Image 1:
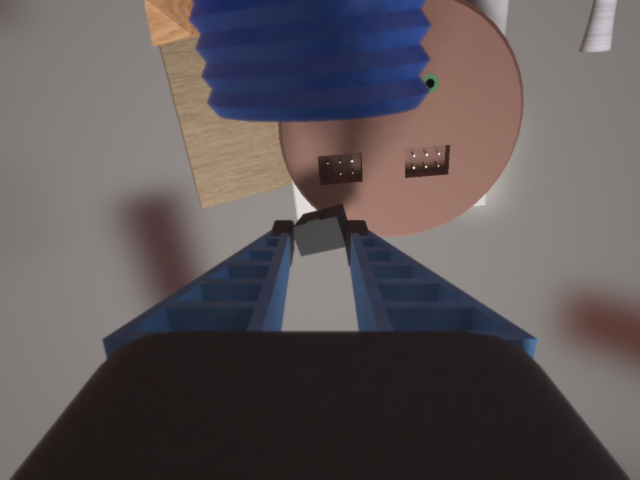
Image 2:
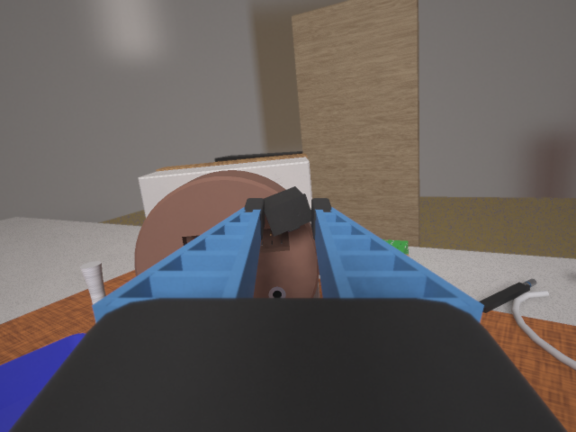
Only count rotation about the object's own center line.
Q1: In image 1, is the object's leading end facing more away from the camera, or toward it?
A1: Away

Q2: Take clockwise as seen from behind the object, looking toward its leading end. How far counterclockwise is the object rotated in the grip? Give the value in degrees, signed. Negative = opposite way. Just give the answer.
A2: 18

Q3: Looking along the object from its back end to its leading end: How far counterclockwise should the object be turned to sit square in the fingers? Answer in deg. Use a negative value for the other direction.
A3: -18
